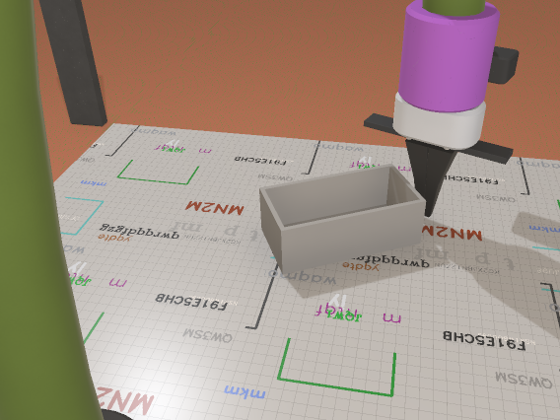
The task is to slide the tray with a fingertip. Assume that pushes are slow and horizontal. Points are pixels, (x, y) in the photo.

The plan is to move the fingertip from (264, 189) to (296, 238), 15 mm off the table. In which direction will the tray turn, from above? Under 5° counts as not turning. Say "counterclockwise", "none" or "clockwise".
counterclockwise

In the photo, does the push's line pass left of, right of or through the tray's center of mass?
Left of it
